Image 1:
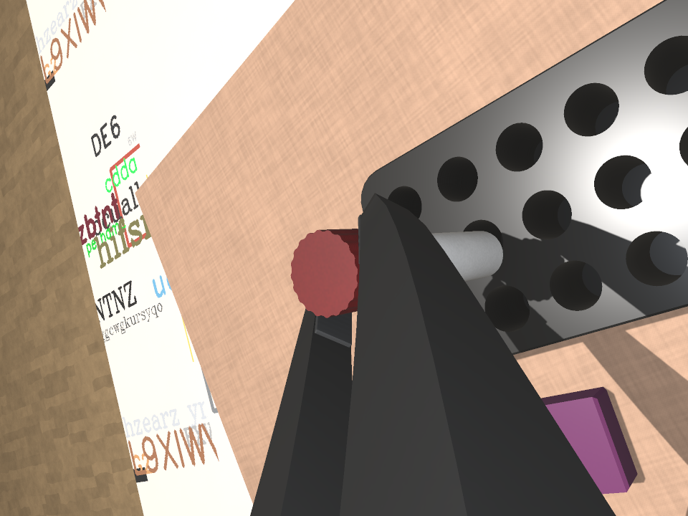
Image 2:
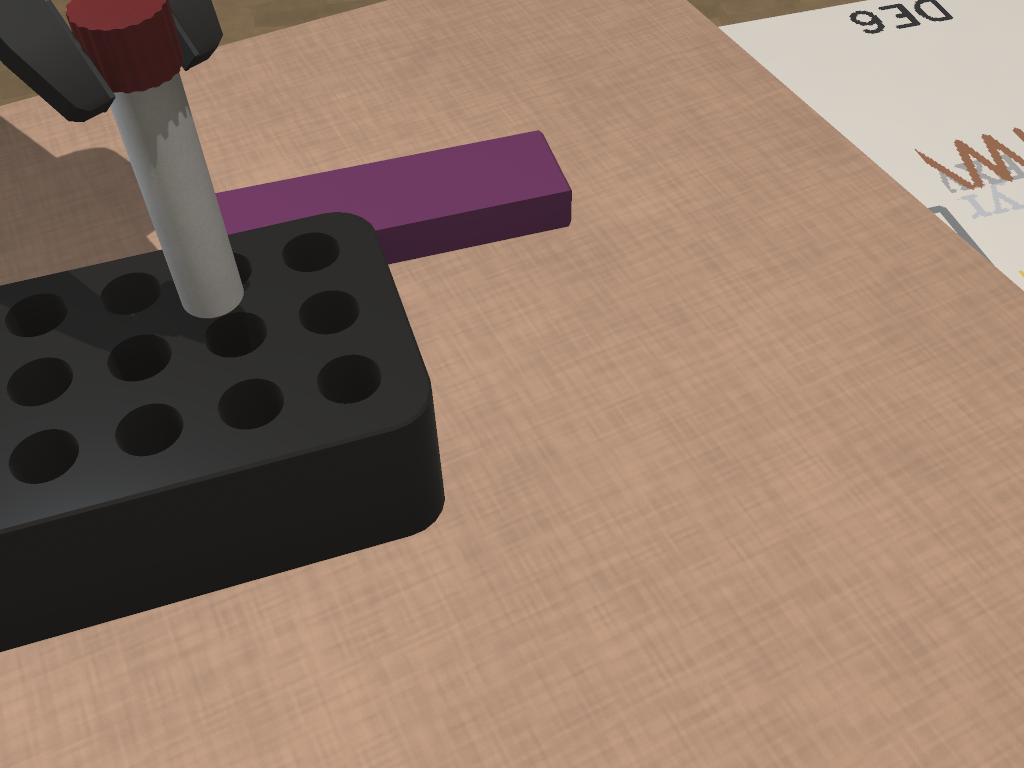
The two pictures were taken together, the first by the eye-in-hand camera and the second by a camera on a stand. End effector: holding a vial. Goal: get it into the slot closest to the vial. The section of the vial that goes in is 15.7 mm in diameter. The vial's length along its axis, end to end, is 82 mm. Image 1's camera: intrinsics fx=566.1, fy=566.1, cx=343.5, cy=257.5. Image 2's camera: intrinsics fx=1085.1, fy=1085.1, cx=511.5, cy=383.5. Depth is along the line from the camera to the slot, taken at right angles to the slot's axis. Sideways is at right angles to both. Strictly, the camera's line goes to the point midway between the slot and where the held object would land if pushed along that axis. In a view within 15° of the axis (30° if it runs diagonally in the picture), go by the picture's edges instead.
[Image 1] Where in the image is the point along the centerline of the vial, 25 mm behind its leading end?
(446, 258)
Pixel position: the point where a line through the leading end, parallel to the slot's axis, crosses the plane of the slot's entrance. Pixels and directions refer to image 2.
(221, 324)
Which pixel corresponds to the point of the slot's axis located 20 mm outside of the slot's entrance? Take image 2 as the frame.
(218, 278)
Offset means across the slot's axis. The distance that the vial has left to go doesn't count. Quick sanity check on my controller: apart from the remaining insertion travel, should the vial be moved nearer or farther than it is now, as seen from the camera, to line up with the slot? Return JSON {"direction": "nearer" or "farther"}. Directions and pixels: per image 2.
{"direction": "nearer"}
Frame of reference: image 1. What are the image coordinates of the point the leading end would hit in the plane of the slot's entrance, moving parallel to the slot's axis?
(493, 252)
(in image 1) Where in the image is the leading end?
(481, 254)
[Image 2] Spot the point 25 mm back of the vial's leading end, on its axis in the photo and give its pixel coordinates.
(189, 224)
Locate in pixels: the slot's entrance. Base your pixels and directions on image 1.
(481, 242)
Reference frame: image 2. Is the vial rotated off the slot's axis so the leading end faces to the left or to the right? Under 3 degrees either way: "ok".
ok
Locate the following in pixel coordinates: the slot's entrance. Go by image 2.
(235, 334)
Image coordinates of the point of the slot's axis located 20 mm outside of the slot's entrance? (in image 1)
(454, 245)
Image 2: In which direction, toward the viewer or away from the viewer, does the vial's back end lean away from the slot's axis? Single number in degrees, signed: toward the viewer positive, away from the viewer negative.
0
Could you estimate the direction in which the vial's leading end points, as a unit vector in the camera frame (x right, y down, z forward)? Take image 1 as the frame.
[0.62, -0.06, 0.78]
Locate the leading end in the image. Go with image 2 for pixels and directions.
(213, 298)
